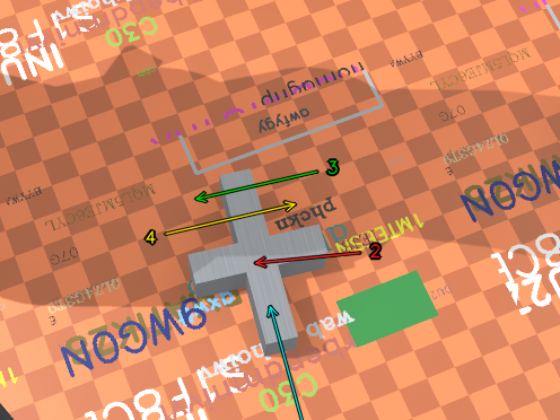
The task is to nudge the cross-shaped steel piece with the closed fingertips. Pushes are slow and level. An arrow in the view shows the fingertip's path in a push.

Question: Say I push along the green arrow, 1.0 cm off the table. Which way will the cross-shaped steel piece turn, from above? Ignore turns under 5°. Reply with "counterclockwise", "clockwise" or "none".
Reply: counterclockwise
